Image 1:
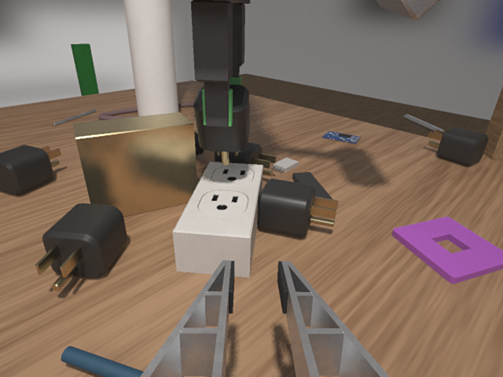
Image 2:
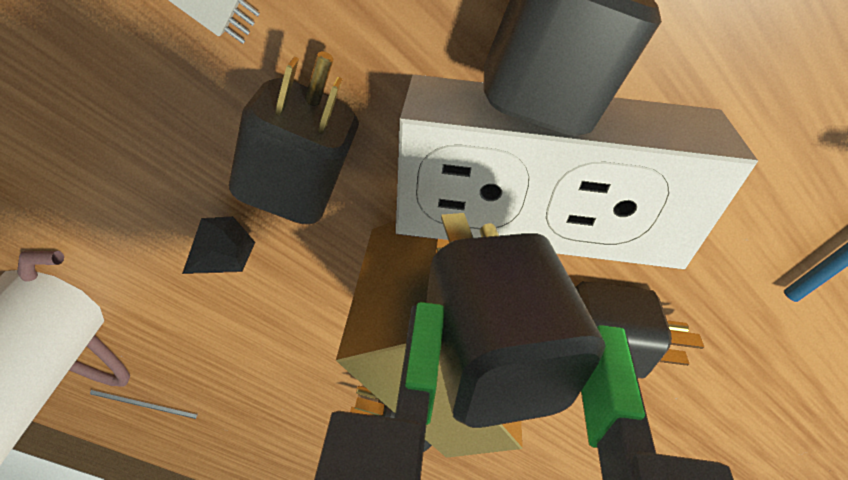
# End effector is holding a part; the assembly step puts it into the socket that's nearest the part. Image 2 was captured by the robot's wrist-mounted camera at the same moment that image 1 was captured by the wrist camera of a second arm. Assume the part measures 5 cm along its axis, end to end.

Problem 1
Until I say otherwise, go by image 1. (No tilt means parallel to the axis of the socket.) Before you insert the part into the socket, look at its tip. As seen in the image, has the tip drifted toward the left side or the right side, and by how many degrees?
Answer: The right side, 3.2 degrees
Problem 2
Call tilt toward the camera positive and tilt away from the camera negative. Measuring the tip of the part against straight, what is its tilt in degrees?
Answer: -17.2°
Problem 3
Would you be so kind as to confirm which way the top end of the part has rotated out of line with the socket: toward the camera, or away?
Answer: Toward
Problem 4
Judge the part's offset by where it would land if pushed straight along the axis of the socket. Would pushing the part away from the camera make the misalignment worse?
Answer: Yes
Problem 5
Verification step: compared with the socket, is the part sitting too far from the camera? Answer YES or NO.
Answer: YES
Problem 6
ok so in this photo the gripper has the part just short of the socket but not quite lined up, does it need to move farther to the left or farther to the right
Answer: farther to the right
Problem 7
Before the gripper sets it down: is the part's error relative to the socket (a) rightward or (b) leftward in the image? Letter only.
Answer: b
